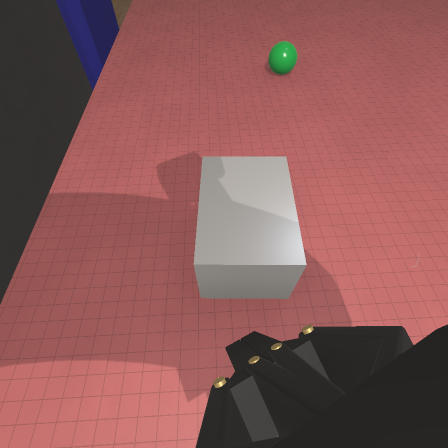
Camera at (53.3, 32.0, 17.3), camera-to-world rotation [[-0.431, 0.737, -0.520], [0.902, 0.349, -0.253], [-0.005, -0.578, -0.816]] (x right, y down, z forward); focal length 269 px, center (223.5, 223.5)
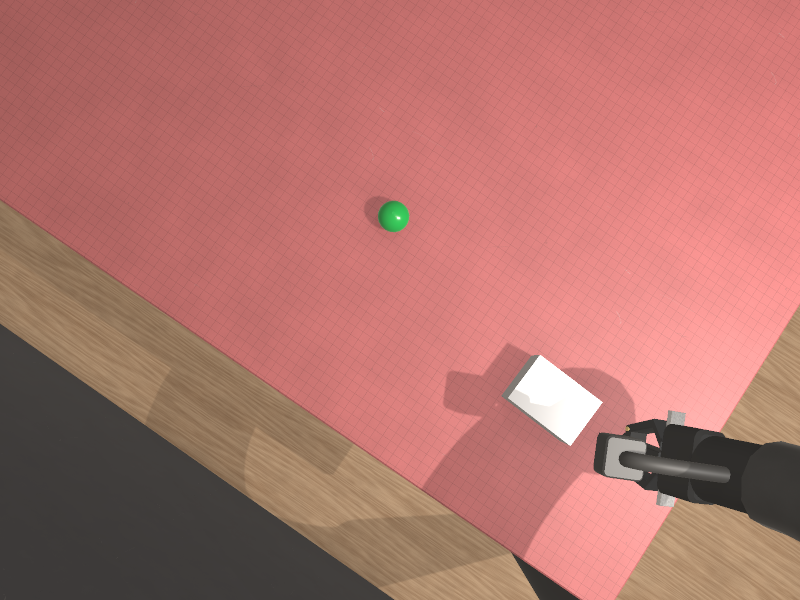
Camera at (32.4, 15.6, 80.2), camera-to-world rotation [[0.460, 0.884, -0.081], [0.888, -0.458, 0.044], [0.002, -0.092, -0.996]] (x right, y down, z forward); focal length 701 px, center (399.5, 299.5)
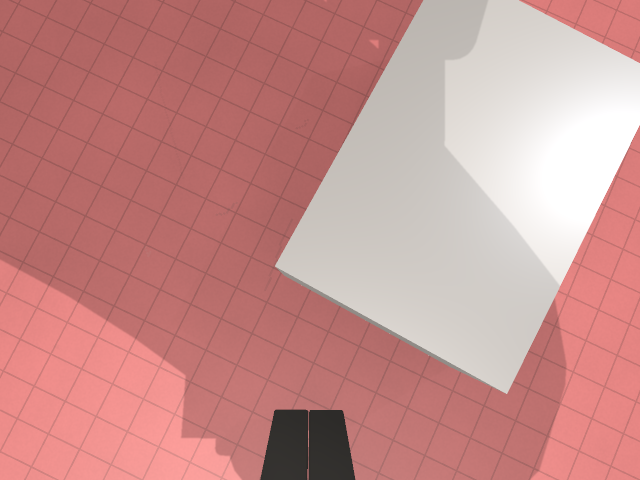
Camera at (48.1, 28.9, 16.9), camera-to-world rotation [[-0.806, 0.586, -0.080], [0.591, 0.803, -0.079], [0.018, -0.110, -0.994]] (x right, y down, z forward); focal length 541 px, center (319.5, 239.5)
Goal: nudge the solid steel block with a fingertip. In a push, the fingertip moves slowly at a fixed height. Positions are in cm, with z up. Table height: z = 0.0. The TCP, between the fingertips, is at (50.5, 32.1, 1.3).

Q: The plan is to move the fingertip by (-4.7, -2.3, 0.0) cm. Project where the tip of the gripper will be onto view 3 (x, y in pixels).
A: (395, 277)

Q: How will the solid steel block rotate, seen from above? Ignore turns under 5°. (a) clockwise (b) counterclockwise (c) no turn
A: c

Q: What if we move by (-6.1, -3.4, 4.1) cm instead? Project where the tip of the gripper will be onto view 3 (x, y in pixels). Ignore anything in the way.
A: (442, 189)
